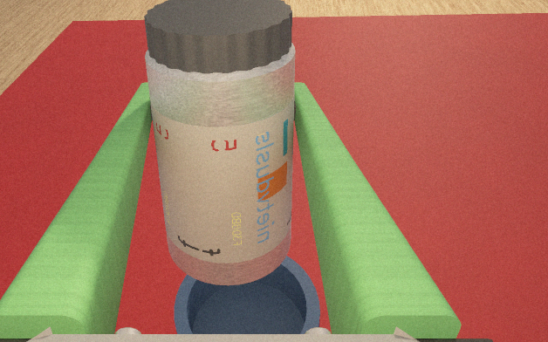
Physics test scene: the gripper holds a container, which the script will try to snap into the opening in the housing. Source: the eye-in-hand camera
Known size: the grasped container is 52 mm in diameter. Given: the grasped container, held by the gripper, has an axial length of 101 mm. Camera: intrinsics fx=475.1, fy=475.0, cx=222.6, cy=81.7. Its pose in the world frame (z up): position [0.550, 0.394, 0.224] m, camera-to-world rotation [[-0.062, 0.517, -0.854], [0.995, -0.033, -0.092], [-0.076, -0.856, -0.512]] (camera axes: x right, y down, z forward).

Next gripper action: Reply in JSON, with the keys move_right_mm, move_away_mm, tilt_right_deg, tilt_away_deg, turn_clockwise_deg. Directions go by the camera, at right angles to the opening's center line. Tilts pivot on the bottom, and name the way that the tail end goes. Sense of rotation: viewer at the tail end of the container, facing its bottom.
{"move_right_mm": 4.9, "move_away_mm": -4.5, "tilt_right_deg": -2, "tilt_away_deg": -6, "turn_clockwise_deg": 0}

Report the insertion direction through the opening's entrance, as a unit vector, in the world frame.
[0.00, 0.00, -1.00]

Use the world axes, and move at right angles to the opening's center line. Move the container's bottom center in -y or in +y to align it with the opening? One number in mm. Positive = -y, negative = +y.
-5

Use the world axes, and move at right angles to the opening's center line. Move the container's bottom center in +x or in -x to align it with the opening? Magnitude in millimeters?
+x, 4 mm

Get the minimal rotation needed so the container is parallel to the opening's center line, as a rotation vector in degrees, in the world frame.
[2, 6, 0]

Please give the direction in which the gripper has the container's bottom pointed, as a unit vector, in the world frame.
[0.10, -0.03, -0.99]
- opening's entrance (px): (246, 303)
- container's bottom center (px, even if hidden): (229, 239)
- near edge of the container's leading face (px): (232, 284)
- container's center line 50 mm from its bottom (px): (224, 139)
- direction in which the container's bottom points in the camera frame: [0.04, 0.90, 0.43]
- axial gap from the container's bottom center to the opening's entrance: 39 mm
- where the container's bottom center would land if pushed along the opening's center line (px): (234, 295)
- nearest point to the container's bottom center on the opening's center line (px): (241, 246)
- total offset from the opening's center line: 7 mm
